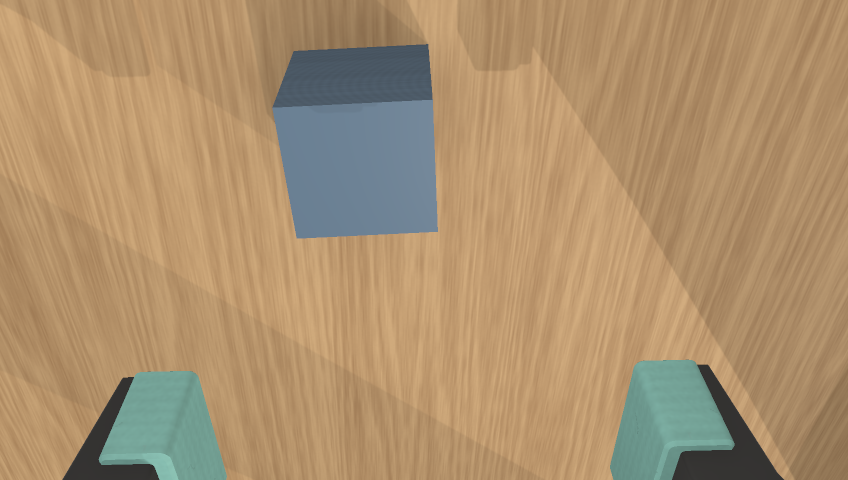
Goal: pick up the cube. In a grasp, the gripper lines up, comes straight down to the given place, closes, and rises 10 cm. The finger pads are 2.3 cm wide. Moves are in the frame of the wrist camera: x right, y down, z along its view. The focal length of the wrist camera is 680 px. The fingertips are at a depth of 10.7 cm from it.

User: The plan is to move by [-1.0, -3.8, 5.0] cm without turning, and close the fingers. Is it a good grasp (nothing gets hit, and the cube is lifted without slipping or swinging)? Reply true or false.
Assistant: true

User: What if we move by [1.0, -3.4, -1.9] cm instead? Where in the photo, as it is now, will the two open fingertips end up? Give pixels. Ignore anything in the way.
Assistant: [247, 206] and [741, 197]

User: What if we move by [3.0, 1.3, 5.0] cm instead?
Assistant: [409, 423] and [685, 416]
